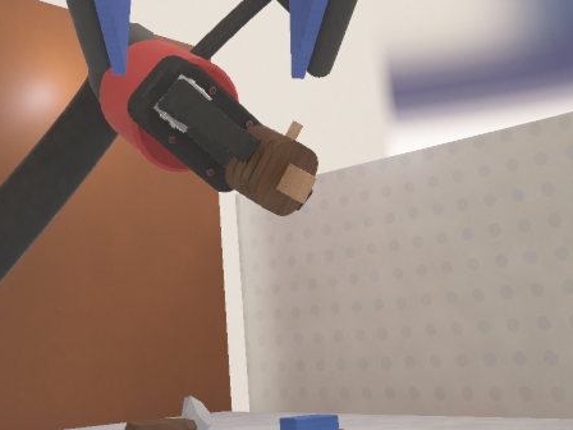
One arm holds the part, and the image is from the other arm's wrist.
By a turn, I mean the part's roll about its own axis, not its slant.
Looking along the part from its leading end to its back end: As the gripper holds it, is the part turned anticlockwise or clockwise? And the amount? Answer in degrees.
anticlockwise, 11.3 degrees

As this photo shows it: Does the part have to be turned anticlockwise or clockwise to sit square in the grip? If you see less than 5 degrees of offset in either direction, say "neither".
clockwise
